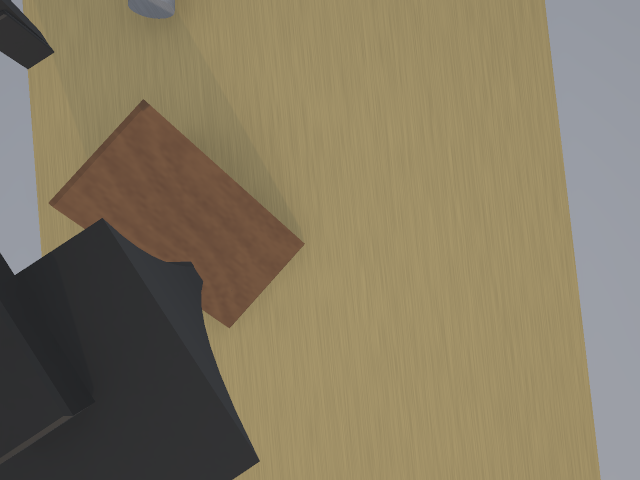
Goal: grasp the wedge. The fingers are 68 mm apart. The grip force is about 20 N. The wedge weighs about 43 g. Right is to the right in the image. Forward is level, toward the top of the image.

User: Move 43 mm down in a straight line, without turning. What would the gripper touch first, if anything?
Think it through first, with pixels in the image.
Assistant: Path of the gripper's tip: (109, 165) to (158, 187)
Height above the table: 68 mm to 25 mm
Nothing is in the way.
Answer: Nothing
